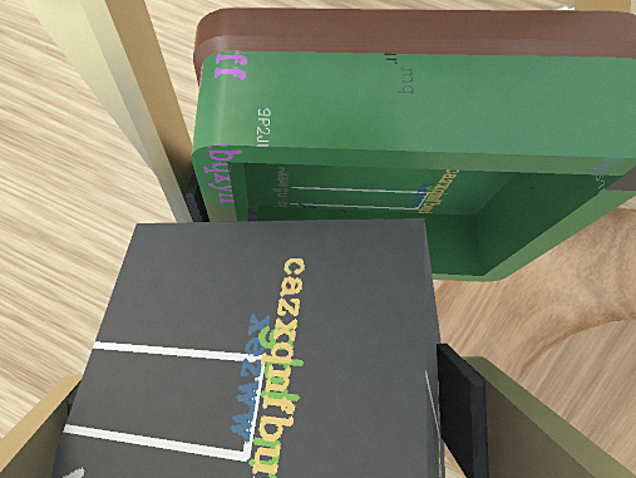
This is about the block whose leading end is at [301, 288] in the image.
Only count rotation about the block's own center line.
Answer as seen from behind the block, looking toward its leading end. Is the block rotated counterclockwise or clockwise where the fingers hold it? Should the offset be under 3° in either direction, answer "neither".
Counterclockwise
